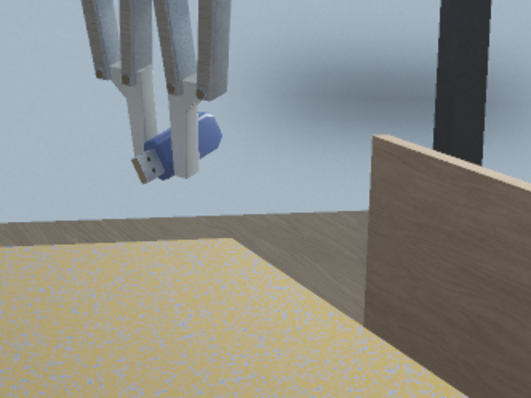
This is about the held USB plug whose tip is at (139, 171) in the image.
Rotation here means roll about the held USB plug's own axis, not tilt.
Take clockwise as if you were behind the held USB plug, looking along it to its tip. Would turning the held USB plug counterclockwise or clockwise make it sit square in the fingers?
counterclockwise
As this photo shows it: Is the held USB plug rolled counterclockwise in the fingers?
yes
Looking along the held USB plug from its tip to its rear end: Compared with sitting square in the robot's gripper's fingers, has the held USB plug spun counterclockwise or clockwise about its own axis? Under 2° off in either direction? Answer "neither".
counterclockwise
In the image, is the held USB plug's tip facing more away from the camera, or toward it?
toward
